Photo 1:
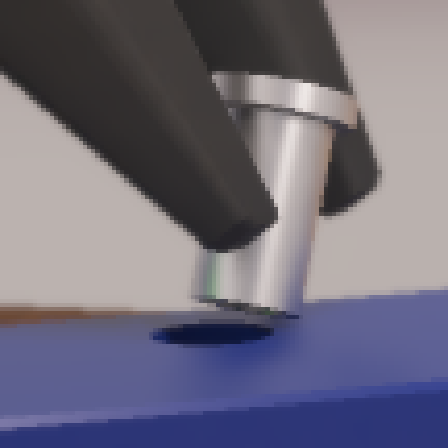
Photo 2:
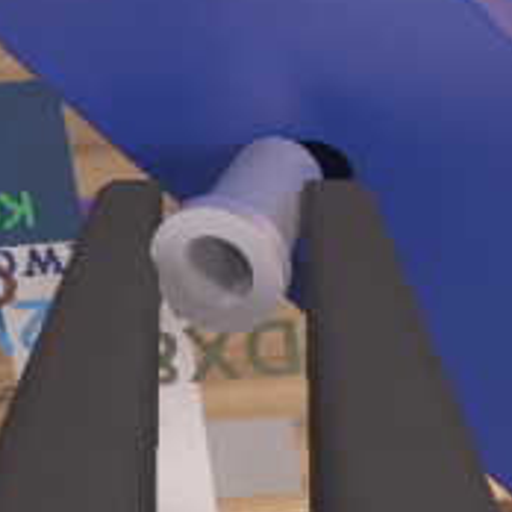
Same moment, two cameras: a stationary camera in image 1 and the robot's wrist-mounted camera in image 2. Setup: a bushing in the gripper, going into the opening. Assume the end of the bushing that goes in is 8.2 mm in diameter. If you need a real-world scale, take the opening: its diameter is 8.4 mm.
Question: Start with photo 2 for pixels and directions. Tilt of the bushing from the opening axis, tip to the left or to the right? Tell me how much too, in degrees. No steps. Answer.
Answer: 19° right
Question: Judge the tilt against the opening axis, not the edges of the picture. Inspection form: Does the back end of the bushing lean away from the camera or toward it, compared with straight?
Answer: The back end leans 6° toward the camera.
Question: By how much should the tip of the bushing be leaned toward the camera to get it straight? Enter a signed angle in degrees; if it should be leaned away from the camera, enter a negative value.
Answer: 6°
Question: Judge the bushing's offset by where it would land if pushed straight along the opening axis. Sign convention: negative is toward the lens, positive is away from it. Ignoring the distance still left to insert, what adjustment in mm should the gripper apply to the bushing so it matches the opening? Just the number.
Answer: 1.6
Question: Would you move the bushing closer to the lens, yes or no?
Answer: No
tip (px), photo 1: (244,307)
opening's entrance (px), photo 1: (211,333)
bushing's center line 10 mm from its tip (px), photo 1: (269,171)
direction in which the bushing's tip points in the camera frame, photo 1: [-0.20, 0.97, -0.14]
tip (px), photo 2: (278,179)
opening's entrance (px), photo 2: (305,183)
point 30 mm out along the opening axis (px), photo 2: (327,417)
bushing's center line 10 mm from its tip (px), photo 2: (241,234)
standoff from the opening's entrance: 1.5 mm
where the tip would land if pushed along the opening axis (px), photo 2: (278,170)
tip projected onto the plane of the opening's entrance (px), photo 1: (244,328)
